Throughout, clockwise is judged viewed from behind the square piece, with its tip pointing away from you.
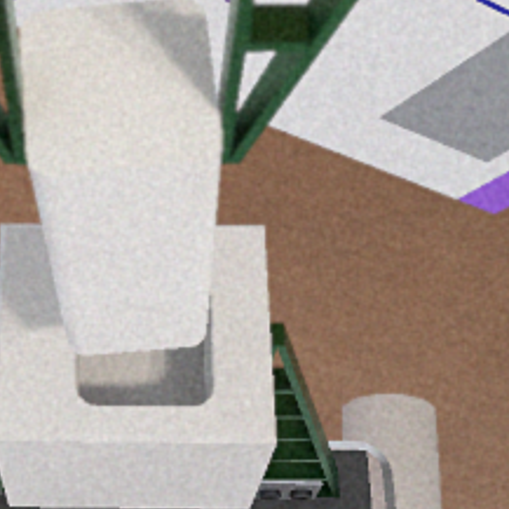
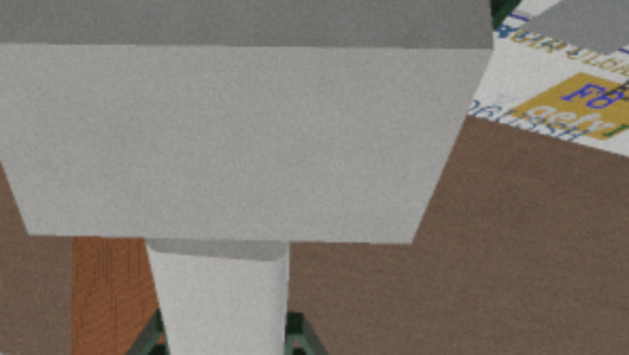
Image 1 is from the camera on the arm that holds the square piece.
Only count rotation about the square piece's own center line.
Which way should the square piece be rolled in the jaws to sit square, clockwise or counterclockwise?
Clockwise
